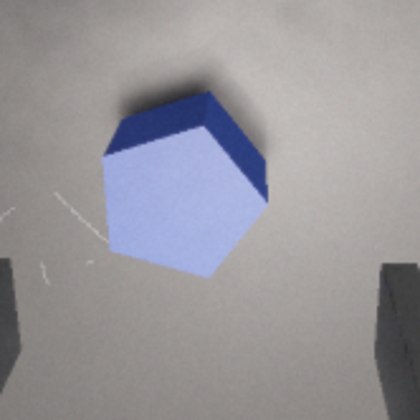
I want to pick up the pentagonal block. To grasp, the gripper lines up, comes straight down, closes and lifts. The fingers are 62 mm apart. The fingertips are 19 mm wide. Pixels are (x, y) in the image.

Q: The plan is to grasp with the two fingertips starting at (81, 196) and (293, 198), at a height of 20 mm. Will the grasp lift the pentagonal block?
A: Yes.
